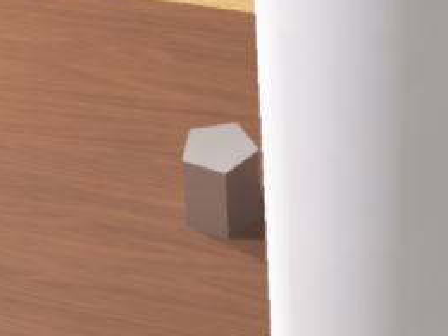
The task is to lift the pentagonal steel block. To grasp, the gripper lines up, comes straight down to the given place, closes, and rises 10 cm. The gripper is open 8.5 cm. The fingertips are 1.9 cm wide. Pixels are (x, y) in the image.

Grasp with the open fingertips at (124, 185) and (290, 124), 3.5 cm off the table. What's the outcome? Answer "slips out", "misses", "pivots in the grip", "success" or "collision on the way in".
success
